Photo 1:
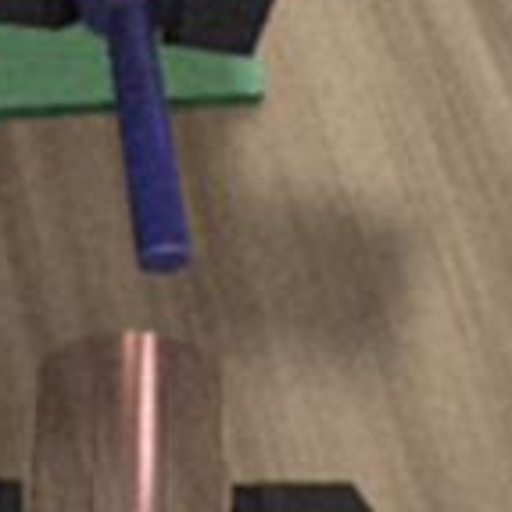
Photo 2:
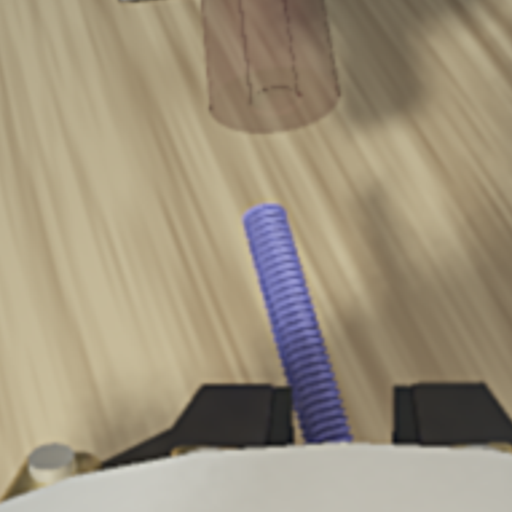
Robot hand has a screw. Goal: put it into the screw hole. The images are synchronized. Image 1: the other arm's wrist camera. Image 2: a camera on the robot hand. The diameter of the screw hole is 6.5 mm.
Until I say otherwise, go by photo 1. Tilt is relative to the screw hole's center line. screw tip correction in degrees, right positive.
-8

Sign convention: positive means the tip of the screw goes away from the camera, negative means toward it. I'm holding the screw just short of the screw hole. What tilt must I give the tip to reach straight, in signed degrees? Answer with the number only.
-7

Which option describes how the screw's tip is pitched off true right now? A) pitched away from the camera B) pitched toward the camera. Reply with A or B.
A

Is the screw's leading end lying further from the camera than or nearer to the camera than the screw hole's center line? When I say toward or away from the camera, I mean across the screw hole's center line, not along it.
further

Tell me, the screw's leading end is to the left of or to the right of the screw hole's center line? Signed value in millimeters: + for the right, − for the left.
3.3

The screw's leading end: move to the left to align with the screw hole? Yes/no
yes
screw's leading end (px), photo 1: (163, 262)
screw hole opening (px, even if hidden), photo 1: (129, 378)
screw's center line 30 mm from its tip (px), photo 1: (130, 36)
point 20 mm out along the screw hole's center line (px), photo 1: (133, 208)
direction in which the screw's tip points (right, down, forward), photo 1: [0.11, 0.90, -0.43]
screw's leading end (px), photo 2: (263, 214)
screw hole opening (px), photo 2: (275, 102)
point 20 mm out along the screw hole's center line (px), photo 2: (293, 241)
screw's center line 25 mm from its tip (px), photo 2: (315, 395)
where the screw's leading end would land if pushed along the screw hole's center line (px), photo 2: (251, 114)
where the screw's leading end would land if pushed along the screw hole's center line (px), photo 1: (163, 390)
